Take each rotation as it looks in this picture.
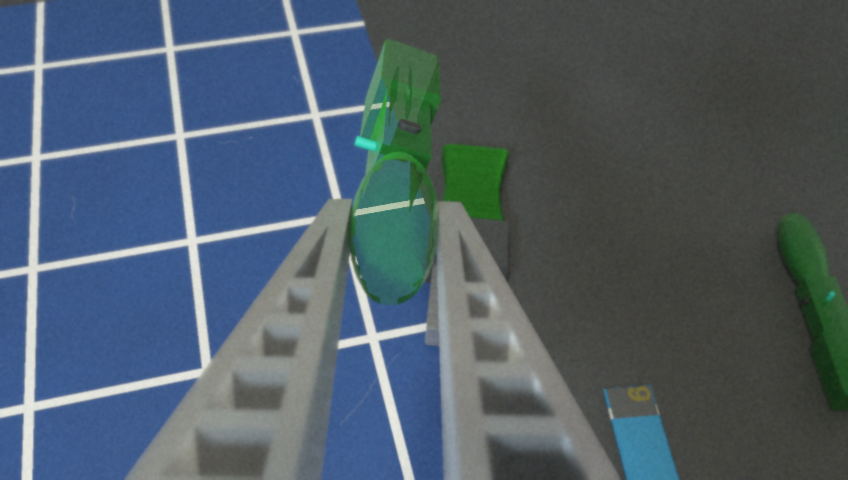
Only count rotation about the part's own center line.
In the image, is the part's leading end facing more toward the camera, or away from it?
Away

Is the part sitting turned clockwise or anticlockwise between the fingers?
Clockwise
